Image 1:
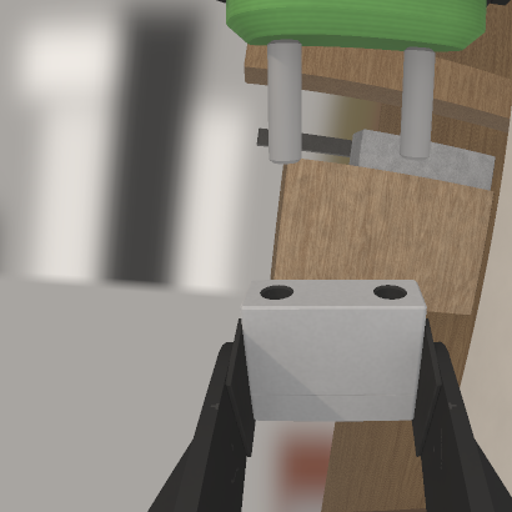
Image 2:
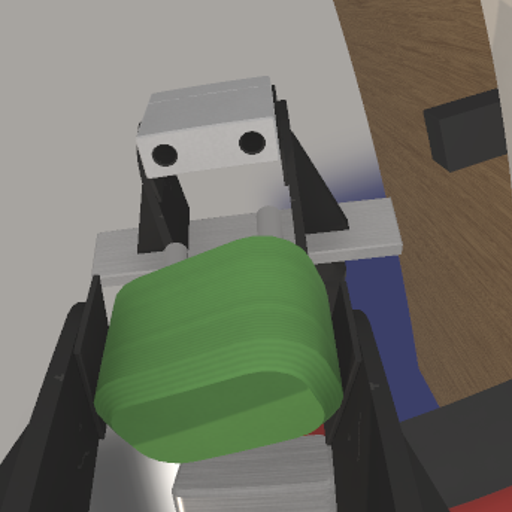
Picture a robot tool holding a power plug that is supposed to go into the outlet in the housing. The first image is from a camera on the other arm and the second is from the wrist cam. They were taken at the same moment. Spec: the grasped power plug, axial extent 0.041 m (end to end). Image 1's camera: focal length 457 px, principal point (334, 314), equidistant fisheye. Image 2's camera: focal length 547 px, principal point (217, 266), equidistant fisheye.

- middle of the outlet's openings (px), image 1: (333, 291)
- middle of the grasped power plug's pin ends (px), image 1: (352, 159)
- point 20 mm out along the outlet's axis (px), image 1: (333, 172)
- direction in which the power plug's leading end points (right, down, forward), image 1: [-0.02, 0.88, 0.48]
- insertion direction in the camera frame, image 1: [0.00, 0.88, 0.47]
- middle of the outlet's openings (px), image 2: (208, 149)
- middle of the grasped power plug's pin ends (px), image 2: (221, 232)
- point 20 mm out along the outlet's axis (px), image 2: (202, 202)
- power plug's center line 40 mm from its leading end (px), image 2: (216, 420)
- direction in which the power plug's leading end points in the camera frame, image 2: [0.02, -0.67, 0.74]
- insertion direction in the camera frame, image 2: [0.04, -0.66, 0.75]
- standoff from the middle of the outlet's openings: 22.9 mm
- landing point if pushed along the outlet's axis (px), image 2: (224, 167)
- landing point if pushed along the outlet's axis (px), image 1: (350, 306)
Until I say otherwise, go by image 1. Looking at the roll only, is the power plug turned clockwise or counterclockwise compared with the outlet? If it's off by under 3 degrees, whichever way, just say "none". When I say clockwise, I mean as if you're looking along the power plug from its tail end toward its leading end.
counterclockwise
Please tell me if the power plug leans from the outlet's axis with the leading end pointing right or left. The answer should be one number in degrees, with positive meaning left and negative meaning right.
0.9
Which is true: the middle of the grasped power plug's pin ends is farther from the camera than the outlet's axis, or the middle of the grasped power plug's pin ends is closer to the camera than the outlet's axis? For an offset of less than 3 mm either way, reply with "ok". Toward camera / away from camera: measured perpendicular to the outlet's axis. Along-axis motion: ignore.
closer
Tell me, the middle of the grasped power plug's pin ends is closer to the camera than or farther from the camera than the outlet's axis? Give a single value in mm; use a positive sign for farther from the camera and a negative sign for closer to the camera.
-5.1
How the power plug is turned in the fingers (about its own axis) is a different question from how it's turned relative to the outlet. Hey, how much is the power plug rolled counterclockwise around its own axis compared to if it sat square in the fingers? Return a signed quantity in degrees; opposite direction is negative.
28.4
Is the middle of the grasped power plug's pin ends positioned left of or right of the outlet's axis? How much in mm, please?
right, 2.8 mm
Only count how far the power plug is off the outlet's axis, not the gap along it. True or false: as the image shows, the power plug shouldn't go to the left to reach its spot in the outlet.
False
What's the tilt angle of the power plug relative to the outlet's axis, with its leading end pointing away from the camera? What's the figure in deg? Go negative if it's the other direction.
0.5
